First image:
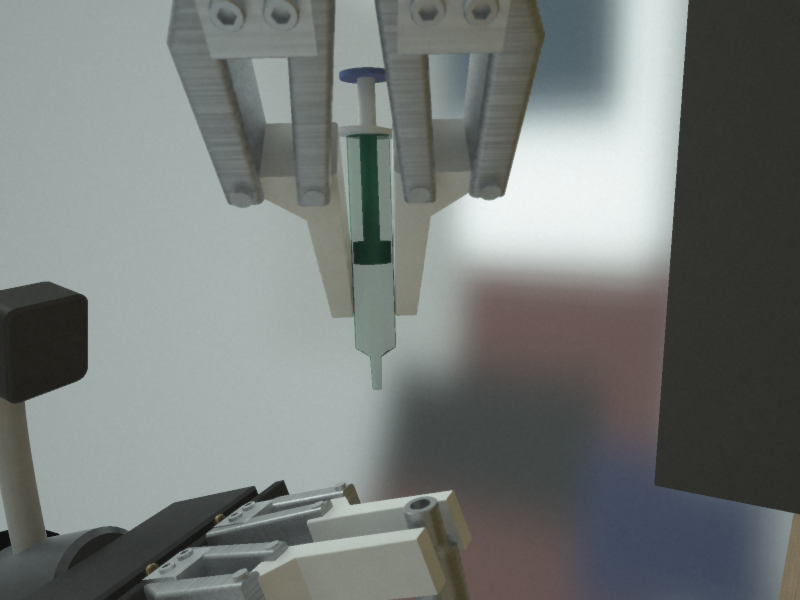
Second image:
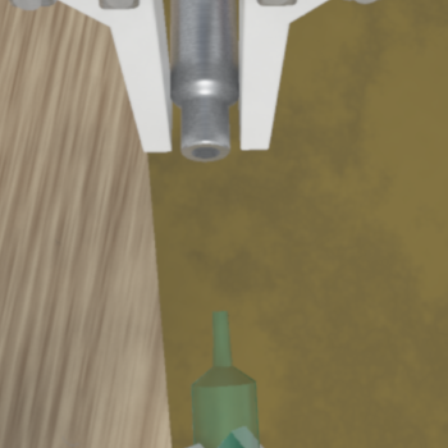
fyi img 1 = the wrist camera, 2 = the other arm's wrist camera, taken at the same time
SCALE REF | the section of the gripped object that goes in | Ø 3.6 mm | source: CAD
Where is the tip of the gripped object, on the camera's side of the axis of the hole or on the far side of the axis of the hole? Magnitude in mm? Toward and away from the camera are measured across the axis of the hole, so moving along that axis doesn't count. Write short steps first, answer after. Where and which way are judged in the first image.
The first image: tip at [377, 388], hole at [420, 504]
The second image: tip at [220, 311], hole at [205, 152]
Let g be the gap along the axis, d the offset away from the first image's camera, and s the offset to the right in the first image
s ≈ -4.0 mm
In the first image it looks 34.5 mm out along the axis: 0.91 g + 0.41 d = 34.5
In the second image it looks 2.3 mm across the axis (right is positive): 0.84 d + 0.54 s = 2.3
Solving: g = 35.5 mm, d = 5.3 mm
Answer: 5.3 mm to the far side
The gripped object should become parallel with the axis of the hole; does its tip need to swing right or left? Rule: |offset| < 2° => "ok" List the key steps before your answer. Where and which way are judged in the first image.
Tip at [377, 388]
50 mm back along its center line: [371, 218]
If it were straight, that would be at [335, 223]
The difference has a component of 35.1 px right
At about 3.51 px/mm, that's 35.1 / 3.51 = 10.0 mm
Its back end leans asin(10.0 / 50) = 12° that way, so its tip points left
Answer: Right
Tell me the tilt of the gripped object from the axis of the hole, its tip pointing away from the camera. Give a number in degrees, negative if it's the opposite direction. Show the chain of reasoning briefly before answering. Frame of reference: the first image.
If it were straight, the gripped object would be seen about 77° from end-on
It's seen about 72° from end-on
Its back end leans 77 - 72 = 5° towards the camera, so its tip points away from the camera
Answer: 5
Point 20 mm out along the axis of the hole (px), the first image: [404, 439]
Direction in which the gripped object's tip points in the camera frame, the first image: [0.03, 0.99, 0.17]
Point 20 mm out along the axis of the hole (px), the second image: [206, 242]
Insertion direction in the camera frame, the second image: [-0.03, -0.90, 0.44]
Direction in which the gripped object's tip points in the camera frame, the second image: [-0.05, -0.97, 0.24]
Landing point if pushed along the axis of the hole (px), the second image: [216, 140]
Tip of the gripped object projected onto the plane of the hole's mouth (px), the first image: [405, 500]
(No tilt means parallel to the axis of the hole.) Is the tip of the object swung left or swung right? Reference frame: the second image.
It's swung left.
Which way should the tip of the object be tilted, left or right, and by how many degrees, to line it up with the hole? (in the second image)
Right, 2 degrees
